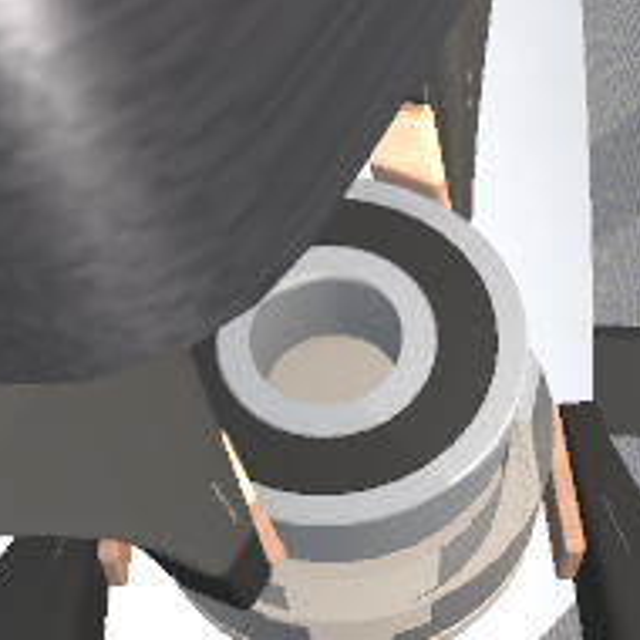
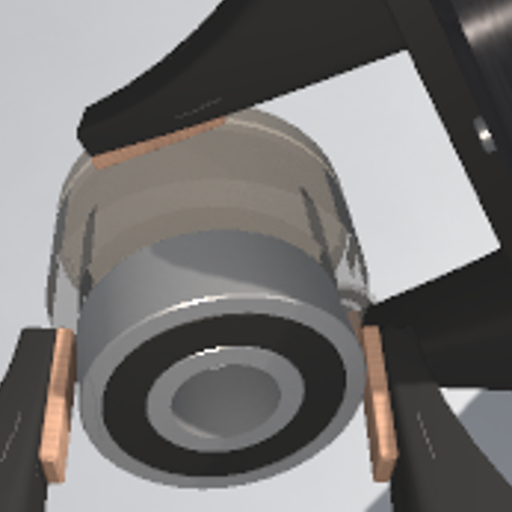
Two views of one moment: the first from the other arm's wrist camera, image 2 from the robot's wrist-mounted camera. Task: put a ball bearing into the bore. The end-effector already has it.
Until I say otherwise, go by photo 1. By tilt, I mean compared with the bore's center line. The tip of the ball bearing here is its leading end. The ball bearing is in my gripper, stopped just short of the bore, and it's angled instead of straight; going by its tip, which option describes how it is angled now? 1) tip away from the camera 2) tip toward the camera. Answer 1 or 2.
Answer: 1
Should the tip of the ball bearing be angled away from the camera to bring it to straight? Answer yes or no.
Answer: no
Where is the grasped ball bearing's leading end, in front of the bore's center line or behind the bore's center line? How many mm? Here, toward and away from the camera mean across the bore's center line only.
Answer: 0.1 mm behind
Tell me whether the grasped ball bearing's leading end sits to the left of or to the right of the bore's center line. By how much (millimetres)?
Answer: 0.3 mm right
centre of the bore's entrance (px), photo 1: [334, 420]
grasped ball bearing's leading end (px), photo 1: [333, 394]
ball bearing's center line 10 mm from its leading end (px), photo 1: [328, 357]
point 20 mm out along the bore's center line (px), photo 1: [323, 332]
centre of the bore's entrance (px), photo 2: [209, 307]
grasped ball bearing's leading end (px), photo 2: [210, 334]
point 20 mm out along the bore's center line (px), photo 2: [217, 399]
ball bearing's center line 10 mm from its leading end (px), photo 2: [220, 378]
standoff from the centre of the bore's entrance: 6.4 mm
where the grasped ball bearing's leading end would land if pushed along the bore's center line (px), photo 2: [207, 306]
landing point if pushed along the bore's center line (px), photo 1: [336, 419]
